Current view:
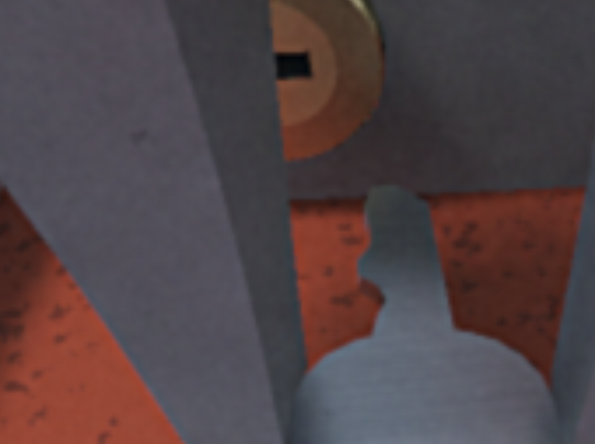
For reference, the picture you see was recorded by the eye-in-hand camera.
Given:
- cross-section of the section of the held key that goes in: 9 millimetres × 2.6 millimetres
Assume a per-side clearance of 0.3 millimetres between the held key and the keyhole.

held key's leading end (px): [383, 195]
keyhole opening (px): [265, 66]
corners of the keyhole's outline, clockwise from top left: [216, 55], [309, 51], [313, 78], [222, 82]
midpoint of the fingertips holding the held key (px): [427, 439]
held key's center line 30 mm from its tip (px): [421, 413]
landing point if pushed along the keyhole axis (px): [381, 137]
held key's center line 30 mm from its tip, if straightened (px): [391, 418]
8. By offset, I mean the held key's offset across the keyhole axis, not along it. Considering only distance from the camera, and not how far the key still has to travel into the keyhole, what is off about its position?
It is too far from the camera
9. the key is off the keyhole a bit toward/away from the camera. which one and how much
away, 8 mm
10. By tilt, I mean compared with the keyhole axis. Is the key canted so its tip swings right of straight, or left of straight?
Left
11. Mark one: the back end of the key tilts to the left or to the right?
right
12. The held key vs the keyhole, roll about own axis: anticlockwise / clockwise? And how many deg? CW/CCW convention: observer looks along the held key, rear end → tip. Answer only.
clockwise, 3.6 degrees
